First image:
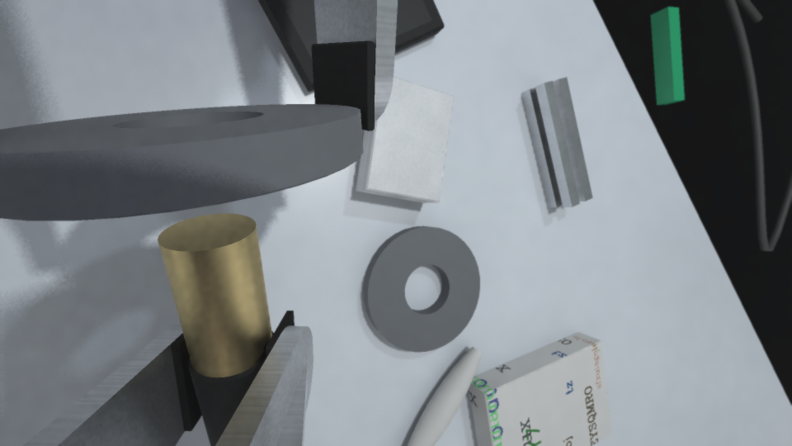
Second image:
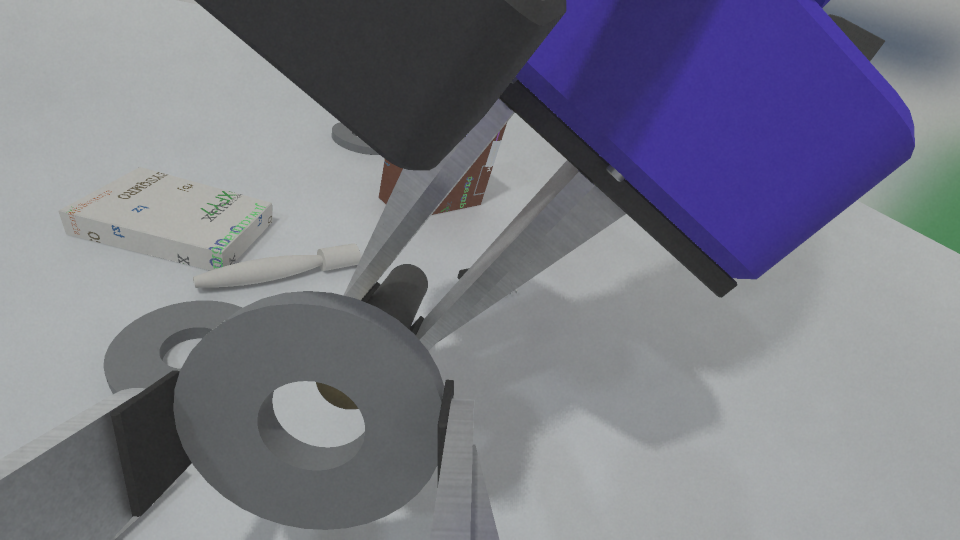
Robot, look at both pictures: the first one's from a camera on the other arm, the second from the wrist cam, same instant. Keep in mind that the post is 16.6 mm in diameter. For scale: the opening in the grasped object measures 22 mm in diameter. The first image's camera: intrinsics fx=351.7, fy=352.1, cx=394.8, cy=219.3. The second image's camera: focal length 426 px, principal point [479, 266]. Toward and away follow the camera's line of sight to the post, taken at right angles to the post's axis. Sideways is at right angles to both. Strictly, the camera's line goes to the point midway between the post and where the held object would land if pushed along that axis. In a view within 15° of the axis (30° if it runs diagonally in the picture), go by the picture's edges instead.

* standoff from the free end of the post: 13.5 mm
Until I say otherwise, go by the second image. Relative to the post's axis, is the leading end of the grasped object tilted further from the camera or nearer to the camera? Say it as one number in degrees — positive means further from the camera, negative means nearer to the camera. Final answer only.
-2
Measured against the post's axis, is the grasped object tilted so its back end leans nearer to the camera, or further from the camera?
further
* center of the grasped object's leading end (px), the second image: [322, 406]
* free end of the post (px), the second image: [348, 380]
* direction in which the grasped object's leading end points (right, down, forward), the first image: [0.04, 0.92, 0.38]
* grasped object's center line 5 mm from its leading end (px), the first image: [197, 130]
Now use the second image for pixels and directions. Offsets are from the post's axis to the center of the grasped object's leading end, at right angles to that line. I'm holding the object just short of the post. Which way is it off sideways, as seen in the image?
Left.
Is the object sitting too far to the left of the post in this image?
Yes
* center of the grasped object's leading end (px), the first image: [204, 160]
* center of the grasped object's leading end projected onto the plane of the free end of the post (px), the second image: [342, 376]
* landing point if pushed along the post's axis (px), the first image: [218, 230]
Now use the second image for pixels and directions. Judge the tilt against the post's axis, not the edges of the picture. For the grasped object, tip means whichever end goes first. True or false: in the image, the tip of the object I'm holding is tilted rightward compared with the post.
False
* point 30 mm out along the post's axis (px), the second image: [297, 463]
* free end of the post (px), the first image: [209, 230]
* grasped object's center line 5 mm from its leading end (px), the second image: [315, 421]
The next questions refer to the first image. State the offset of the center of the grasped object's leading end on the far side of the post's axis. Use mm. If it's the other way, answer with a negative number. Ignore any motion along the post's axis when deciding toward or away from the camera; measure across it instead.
-1.0
